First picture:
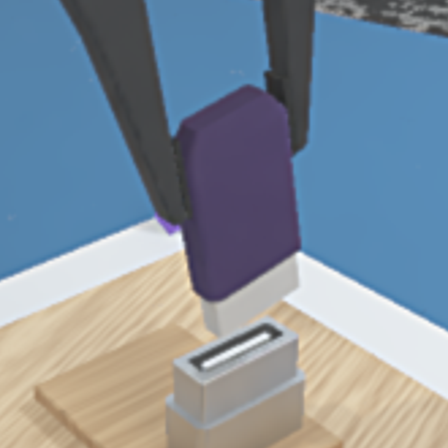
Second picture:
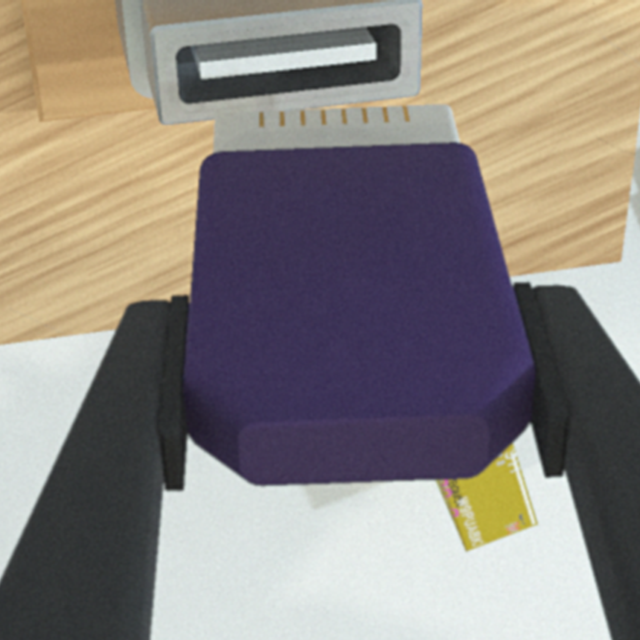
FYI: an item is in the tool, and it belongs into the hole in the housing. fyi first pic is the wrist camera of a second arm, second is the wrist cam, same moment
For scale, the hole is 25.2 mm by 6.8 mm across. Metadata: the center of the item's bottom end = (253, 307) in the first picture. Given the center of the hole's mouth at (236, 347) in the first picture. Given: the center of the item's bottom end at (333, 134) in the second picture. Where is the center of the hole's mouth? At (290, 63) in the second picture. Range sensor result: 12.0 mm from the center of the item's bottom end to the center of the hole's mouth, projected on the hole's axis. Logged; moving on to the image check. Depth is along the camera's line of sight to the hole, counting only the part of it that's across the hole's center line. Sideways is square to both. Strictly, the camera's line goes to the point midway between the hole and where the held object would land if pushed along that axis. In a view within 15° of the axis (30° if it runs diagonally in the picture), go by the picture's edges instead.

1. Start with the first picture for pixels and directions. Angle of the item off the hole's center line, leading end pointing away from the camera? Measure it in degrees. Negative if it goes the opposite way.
6
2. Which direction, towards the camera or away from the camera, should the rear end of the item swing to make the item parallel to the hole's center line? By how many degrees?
Away, 6°
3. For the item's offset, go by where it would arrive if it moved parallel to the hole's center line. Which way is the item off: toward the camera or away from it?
Toward the camera, 0.8 mm.
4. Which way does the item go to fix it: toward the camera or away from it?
Away from the camera, 0.8 mm.
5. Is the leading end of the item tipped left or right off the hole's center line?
Right
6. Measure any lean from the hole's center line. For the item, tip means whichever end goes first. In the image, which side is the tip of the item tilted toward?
Right
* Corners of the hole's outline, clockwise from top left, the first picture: (185, 360), (266, 321), (286, 334), (204, 374)
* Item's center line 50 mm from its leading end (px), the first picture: (224, 117)
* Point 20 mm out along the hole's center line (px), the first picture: (237, 275)
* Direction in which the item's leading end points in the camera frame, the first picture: [0.21, 0.77, 0.60]
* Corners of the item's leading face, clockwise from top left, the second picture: (214, 112), (452, 102), (449, 157), (217, 166)
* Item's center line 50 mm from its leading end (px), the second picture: (361, 430)
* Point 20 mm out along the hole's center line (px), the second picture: (328, 144)
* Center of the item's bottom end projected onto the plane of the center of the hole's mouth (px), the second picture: (310, 87)
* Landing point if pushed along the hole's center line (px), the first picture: (252, 349)
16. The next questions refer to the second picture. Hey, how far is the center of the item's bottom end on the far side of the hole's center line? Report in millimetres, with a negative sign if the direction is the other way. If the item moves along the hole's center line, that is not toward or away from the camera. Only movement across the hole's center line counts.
3.7
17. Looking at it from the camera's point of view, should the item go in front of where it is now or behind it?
front
